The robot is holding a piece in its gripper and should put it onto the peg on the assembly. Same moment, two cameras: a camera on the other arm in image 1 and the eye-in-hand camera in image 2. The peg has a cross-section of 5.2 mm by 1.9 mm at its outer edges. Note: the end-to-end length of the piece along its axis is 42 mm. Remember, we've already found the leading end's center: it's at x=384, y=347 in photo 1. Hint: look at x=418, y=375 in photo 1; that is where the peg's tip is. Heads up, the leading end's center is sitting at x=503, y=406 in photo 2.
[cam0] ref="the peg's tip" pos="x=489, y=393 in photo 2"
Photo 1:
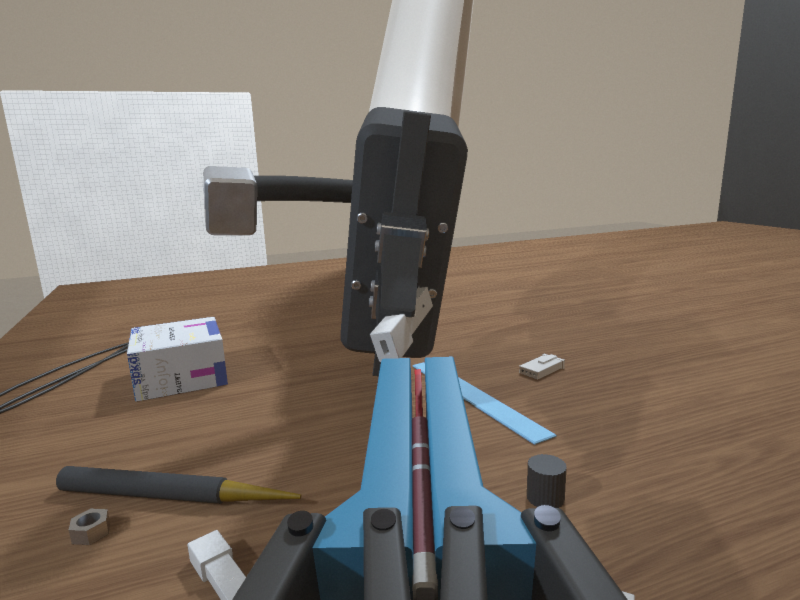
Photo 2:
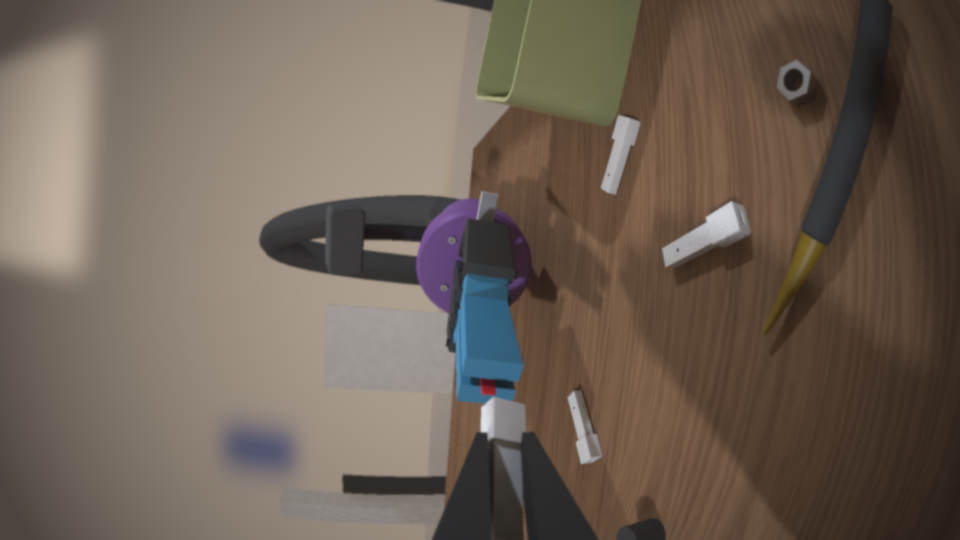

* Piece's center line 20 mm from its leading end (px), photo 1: x=405, y=321
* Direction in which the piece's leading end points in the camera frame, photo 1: [-0.36, 0.41, -0.84]
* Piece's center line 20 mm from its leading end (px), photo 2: x=504, y=466
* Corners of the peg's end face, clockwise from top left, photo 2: x=483, y=391, x=495, y=392, x=494, y=396, x=482, y=394
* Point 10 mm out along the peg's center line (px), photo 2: x=491, y=412
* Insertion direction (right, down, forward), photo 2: [-0.05, -0.35, 0.93]
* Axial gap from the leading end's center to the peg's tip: 19 mm
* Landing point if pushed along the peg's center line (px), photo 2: x=497, y=370
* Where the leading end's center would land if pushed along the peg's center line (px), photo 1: x=382, y=378

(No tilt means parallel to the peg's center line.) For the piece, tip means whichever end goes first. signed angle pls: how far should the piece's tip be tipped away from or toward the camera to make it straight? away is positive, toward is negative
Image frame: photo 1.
-2°

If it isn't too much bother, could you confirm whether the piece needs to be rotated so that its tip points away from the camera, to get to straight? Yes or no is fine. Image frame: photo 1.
No

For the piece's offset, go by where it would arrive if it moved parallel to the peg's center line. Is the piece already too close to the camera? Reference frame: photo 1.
No

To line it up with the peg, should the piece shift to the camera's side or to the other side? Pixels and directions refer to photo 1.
the camera's side

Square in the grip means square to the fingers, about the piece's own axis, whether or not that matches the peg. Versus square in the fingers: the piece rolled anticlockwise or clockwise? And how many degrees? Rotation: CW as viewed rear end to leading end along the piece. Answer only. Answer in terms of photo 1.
25° clockwise

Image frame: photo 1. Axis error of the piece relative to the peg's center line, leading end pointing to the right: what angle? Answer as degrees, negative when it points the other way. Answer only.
-20

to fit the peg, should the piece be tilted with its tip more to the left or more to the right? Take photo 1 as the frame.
right

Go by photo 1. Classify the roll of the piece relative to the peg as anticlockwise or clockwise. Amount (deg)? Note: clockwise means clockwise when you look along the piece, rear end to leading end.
15° clockwise
